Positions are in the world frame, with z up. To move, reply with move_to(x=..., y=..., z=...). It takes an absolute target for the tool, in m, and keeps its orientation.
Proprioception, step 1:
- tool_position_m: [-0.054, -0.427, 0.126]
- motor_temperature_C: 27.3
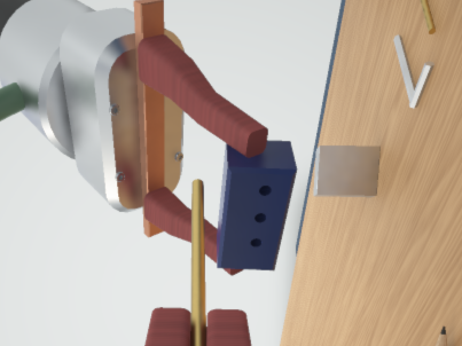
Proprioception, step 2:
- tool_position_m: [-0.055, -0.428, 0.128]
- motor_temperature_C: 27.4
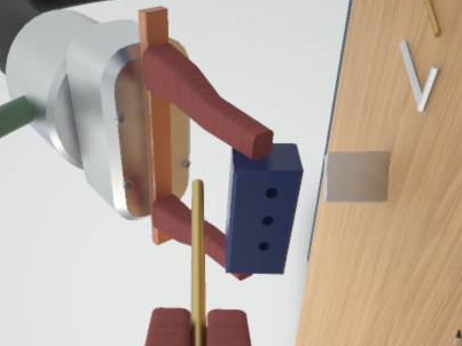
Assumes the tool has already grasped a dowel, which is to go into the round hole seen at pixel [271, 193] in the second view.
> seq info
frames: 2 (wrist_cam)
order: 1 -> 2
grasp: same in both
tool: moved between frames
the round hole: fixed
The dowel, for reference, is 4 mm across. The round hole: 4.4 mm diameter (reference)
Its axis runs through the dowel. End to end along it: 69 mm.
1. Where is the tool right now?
[-0.055, -0.428, 0.128]

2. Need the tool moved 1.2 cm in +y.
move_to(x=-0.055, y=-0.416, z=0.128)
